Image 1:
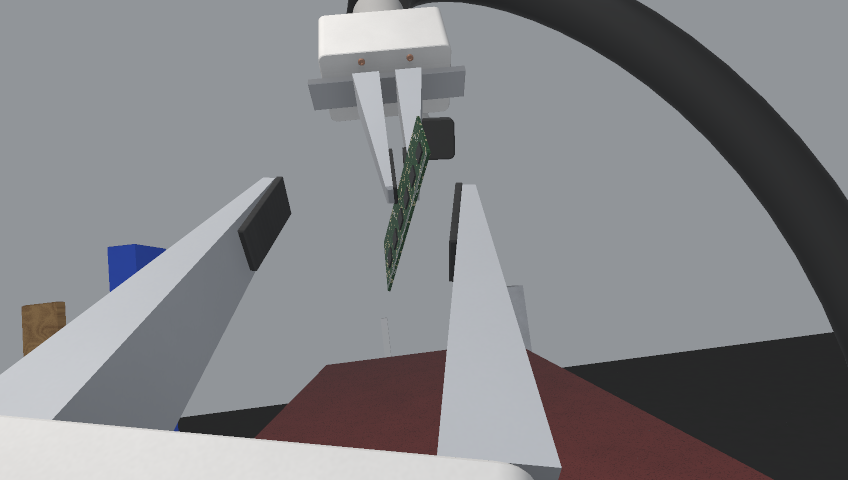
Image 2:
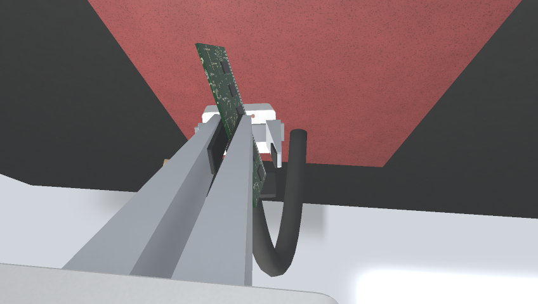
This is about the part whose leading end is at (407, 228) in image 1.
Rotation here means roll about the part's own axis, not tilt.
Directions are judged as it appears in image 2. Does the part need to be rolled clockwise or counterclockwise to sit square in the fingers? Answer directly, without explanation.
Clockwise
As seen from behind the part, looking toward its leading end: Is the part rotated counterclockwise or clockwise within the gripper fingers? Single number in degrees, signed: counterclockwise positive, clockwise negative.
18
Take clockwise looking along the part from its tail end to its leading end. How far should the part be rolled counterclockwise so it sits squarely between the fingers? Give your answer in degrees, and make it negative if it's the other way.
-18
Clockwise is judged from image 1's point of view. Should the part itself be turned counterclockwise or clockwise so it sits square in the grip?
Counterclockwise
